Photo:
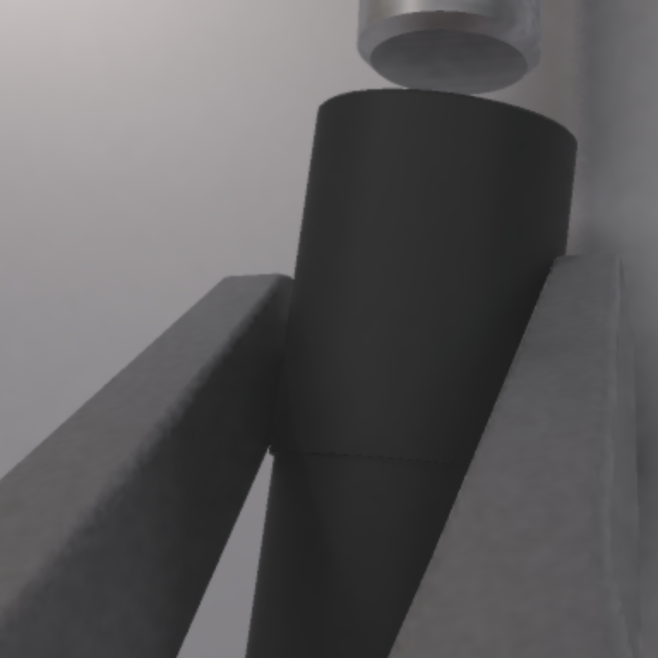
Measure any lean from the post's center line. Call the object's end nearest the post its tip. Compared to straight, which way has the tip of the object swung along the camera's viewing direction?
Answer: Toward the camera
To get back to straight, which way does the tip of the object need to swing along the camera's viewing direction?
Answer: Away from the camera
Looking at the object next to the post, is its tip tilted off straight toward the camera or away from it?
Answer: Its tip is tilted off toward the camera.
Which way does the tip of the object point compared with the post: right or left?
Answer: Right
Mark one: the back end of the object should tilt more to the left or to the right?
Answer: right
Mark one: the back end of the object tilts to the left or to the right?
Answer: left
